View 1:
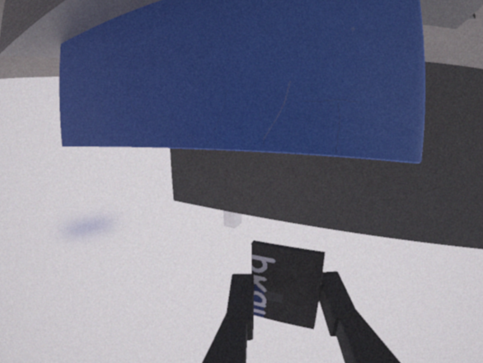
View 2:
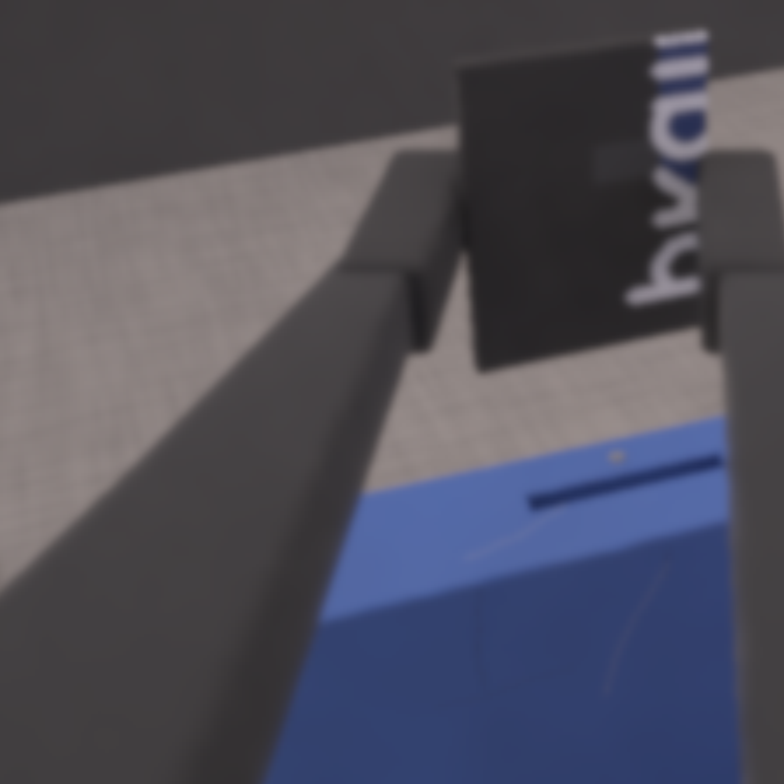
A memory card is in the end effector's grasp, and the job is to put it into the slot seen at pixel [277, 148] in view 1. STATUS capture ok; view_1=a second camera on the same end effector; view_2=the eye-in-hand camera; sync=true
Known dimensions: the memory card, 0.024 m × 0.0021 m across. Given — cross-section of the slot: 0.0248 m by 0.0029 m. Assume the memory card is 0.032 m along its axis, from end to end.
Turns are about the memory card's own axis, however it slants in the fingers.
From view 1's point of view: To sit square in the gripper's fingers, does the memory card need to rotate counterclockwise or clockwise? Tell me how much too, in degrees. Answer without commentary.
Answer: 22° counterclockwise
